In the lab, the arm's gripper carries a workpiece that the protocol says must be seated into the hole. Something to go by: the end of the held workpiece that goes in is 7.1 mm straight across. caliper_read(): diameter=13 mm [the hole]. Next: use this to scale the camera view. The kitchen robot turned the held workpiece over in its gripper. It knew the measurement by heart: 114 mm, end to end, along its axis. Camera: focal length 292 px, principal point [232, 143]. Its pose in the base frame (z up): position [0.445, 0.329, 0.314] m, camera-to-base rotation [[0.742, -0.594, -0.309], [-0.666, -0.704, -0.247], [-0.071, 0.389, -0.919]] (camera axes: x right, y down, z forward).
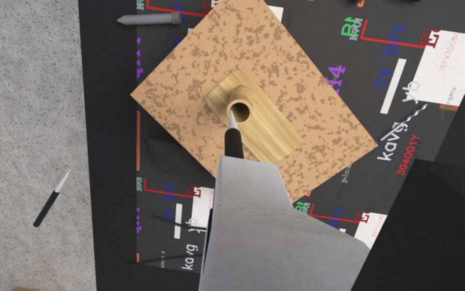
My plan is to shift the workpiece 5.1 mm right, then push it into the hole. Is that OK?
Not yet. Swing the workpiece's tail end 5° left, pivoting on its leading end. Then make that move, and slide it straight in.

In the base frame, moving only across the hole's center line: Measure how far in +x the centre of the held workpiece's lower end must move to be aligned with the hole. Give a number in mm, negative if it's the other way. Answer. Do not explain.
2.7

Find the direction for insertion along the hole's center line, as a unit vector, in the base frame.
[0.00, 0.00, -1.00]

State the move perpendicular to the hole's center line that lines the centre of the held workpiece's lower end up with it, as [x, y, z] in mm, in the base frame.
[2.7, -4.4, 0.0]

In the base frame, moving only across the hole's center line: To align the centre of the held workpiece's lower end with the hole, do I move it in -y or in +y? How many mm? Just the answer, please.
4.4 mm -y

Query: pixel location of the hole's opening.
[239, 112]

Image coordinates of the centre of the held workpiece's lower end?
[231, 111]

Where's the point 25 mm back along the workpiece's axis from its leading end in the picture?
[232, 125]

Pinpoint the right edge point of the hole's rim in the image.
[249, 114]

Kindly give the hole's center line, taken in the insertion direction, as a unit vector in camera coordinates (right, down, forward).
[0.07, -0.39, 0.92]

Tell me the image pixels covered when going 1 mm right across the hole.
1.6

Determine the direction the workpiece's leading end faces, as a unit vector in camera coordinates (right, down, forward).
[-0.02, -0.39, 0.92]

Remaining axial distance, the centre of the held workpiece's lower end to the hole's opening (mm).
3.3 mm

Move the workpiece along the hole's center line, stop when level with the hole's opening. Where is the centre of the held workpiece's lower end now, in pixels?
[231, 110]

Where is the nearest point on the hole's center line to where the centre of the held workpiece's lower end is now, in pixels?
[239, 114]

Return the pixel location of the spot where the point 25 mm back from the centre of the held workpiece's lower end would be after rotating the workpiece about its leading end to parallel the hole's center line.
[227, 125]
